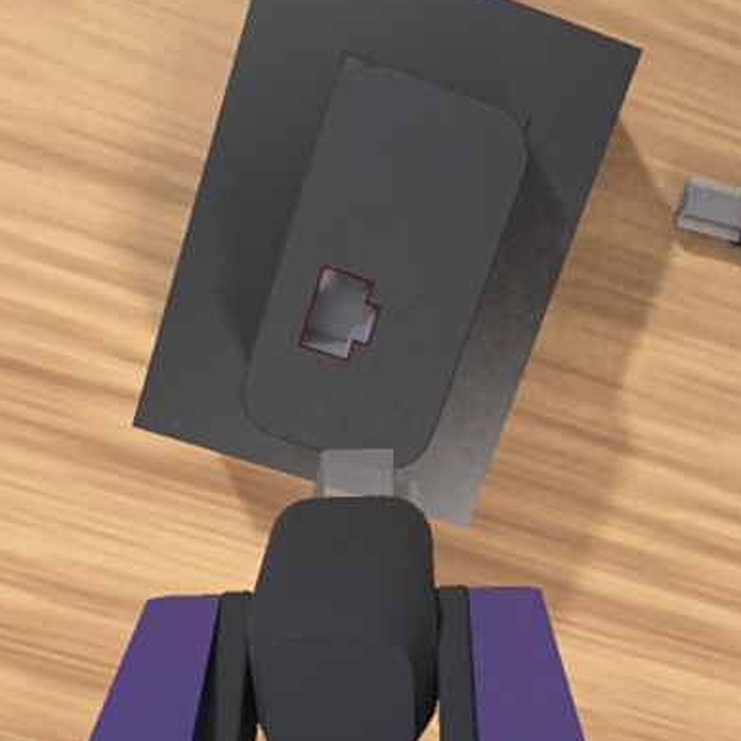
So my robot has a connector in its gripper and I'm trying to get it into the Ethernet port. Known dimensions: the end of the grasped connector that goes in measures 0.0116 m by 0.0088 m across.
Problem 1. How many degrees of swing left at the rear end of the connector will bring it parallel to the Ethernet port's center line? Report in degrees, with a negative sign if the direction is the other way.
-2.2
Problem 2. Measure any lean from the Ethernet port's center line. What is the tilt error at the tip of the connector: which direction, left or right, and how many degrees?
Right, 2.2°
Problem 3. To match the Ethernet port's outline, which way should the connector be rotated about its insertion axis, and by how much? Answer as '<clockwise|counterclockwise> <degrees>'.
clockwise 20.1
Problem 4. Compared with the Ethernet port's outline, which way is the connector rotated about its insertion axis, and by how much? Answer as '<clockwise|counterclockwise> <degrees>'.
counterclockwise 20.1
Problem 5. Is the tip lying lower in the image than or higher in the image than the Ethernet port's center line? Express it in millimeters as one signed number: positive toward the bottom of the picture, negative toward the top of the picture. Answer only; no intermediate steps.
5.1
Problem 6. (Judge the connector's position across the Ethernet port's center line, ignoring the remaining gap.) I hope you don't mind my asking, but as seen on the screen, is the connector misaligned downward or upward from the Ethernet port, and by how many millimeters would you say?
Downward, 5.1 mm
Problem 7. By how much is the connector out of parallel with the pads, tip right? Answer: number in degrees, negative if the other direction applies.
0.0
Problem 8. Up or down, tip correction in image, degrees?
Down 2.1°
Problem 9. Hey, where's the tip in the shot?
(360, 507)
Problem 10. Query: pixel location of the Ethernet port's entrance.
(335, 313)
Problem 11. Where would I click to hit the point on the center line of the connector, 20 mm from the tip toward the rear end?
(350, 599)
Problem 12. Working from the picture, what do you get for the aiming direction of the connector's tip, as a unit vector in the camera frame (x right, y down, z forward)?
[-0.02, -0.33, 0.94]
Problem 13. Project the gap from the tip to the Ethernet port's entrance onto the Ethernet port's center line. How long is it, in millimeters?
Unclear from nearly end-on: roughly 69 to 88 mm. A look from the side would help.
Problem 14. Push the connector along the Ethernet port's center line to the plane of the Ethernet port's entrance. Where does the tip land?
(361, 346)
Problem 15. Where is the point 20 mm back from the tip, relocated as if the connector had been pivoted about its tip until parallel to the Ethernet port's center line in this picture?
(360, 590)
